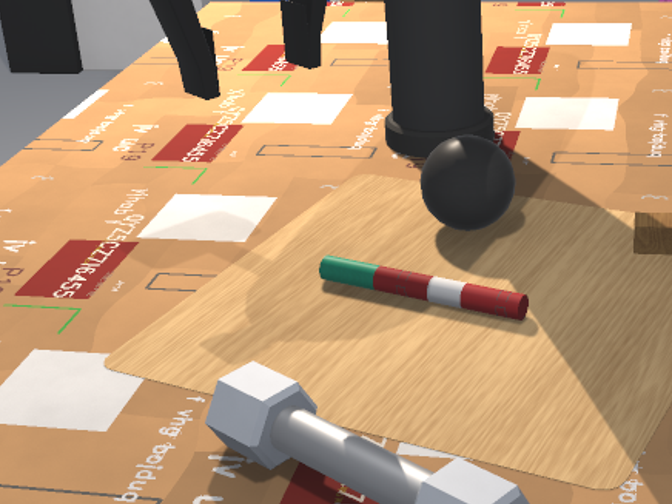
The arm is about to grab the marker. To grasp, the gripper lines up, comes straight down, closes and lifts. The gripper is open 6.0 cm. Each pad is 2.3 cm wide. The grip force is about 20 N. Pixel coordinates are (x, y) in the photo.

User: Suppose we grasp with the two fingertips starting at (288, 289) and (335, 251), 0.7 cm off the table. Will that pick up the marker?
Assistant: Yes.
